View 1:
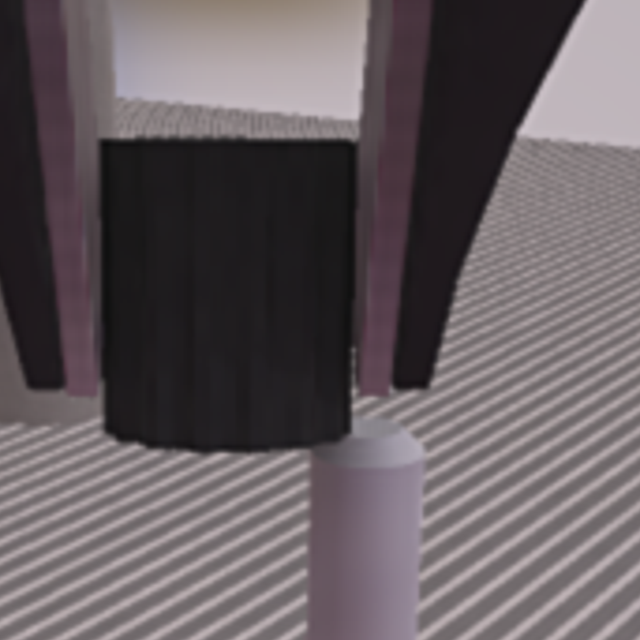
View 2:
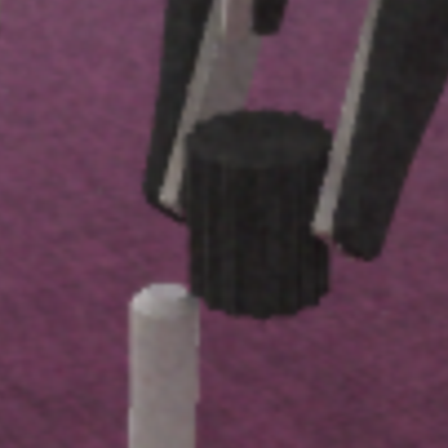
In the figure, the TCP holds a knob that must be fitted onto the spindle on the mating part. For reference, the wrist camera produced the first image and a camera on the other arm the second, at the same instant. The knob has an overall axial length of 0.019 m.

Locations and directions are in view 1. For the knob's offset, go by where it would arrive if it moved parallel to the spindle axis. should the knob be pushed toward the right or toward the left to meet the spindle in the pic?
toward the right
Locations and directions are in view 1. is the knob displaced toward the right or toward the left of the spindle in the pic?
toward the left
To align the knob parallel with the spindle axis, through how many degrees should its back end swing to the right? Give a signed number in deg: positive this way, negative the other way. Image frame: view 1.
0
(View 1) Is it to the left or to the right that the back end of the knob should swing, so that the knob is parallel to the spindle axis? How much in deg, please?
0°
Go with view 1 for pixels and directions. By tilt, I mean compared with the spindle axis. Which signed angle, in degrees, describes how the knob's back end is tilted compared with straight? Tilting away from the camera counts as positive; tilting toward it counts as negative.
+8°
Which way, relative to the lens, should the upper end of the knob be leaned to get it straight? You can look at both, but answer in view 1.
Toward the lens
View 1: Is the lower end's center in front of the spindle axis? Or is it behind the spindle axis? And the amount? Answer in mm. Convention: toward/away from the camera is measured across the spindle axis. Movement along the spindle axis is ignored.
In front, 5.2 mm
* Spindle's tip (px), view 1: [368, 427]
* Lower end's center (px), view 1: [227, 430]
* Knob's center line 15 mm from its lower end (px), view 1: [228, 197]
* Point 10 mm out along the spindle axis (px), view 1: [373, 282]
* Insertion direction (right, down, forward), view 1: [0.00, 0.91, 0.41]
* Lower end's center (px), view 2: [259, 283]
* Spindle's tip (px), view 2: [166, 290]
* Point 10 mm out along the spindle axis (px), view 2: [168, 210]
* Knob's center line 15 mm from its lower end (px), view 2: [258, 166]
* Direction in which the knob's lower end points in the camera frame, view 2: [0.06, 0.89, 0.45]
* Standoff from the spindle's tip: 1.3 mm
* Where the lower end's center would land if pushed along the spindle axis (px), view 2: [259, 293]
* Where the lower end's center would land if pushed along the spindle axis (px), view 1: [227, 449]
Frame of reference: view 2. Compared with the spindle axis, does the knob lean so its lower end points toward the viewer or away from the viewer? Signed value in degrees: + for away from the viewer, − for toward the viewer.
+7
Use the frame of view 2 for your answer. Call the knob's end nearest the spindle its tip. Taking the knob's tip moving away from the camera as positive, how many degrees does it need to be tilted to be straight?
-7°
